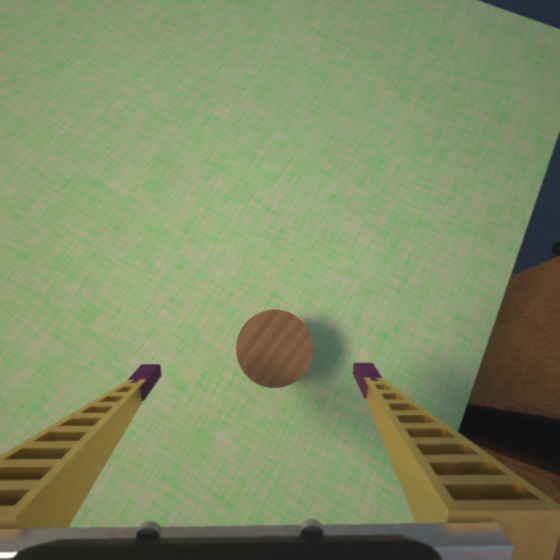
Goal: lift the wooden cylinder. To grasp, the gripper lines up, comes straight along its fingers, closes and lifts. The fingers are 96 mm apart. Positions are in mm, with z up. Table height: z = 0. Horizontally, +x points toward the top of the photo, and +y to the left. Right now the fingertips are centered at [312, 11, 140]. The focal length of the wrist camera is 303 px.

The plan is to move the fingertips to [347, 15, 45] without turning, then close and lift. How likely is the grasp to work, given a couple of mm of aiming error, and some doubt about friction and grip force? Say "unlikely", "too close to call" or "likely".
likely
